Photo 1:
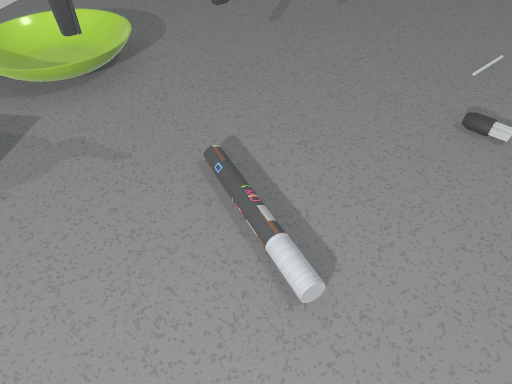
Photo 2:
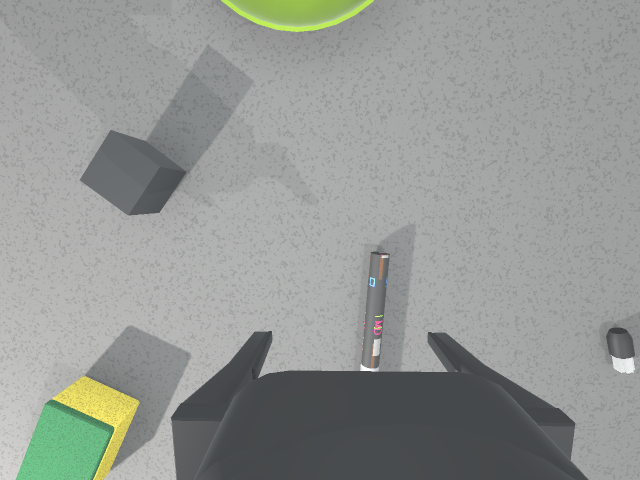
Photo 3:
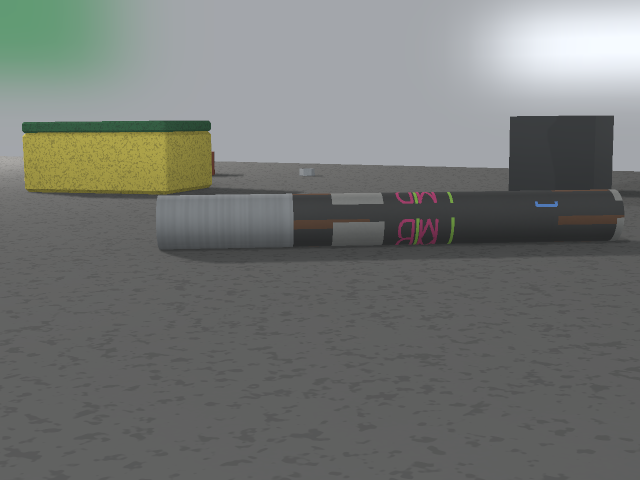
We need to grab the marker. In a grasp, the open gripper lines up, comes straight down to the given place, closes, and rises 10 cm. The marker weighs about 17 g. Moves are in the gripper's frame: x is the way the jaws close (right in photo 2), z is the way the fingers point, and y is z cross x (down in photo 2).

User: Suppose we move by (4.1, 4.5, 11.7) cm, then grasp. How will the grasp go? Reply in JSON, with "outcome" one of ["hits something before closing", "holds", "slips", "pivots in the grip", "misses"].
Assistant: {"outcome": "holds"}

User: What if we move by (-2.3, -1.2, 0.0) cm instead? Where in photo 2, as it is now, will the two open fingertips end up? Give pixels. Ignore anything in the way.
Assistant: (223, 310) and (378, 311)

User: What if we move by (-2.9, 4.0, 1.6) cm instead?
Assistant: (227, 391) and (359, 393)

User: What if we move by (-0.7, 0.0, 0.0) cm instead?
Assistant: (257, 335) and (411, 336)

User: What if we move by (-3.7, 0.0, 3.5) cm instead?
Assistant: (222, 307) and (343, 308)

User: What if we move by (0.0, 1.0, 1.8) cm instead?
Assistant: (279, 337) and (415, 338)

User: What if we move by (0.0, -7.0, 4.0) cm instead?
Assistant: (282, 187) and (408, 186)

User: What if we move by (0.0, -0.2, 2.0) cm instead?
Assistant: (279, 315) and (414, 316)
